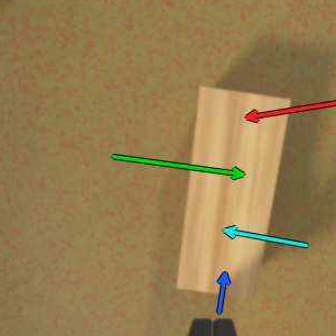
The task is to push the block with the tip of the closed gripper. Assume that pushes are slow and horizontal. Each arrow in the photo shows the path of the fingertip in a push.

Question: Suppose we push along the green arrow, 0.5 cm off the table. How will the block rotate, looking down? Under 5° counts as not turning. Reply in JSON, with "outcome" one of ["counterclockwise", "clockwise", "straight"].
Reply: {"outcome": "clockwise"}
